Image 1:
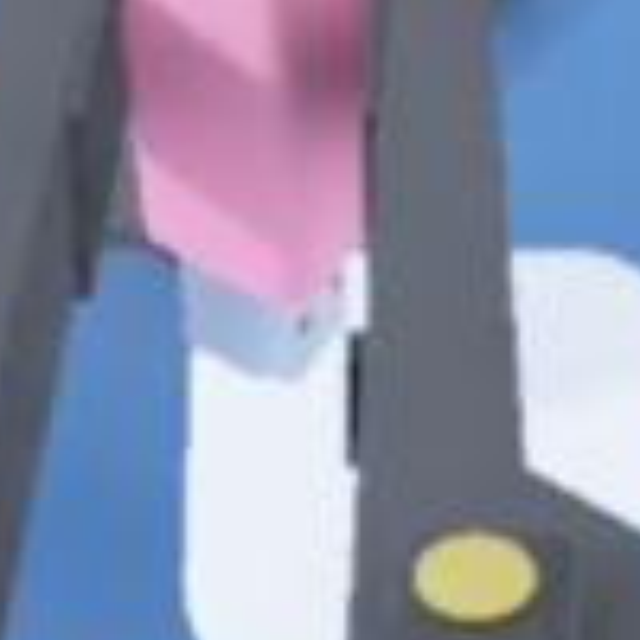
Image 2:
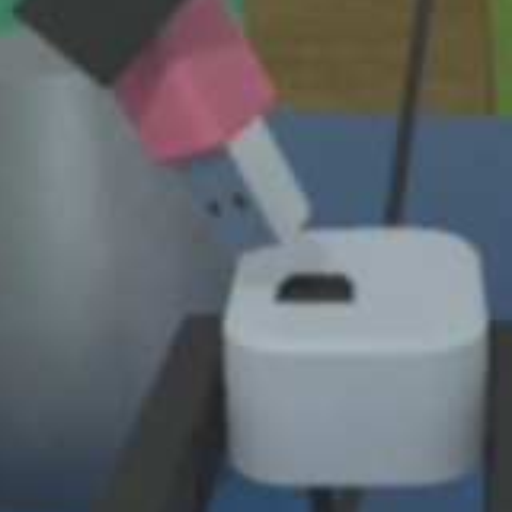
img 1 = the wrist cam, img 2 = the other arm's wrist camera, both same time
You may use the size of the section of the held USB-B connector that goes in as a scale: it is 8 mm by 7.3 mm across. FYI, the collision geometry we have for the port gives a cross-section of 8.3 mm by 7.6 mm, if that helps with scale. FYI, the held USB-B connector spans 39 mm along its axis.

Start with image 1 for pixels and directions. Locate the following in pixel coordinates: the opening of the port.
(405, 398)
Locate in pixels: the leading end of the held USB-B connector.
(275, 324)
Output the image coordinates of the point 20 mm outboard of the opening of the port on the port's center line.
(387, 374)
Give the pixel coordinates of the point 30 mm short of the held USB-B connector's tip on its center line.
(249, 29)
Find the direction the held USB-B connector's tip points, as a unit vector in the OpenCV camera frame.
[-0.01, 0.72, 0.70]
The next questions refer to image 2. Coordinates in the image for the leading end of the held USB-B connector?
(273, 234)
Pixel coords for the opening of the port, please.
(316, 287)
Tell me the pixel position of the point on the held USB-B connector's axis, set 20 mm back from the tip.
(178, 63)
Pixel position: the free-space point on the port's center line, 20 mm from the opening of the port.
(312, 111)
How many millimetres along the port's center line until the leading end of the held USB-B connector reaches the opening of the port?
9.3 mm
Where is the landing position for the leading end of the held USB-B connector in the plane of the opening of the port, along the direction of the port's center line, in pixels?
(275, 317)
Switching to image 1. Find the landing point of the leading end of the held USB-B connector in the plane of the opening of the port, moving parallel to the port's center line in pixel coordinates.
(288, 338)
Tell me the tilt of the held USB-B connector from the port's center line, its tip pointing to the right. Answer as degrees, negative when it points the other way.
-1.4
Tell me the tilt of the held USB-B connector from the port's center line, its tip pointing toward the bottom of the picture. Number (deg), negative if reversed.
+26.3
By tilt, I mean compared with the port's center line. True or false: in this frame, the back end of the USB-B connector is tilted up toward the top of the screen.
True
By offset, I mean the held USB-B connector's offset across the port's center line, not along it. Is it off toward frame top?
Yes
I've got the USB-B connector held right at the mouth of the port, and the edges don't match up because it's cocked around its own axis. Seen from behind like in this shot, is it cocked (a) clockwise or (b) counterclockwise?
a
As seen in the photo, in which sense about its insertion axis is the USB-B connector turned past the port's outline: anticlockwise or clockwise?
clockwise
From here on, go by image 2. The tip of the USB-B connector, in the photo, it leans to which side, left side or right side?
right
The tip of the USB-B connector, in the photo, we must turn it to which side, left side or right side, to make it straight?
left
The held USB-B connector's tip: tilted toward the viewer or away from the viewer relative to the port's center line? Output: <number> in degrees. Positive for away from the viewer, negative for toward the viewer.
-3.8
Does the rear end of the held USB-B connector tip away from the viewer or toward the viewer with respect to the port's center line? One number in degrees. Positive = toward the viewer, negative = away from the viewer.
-3.8
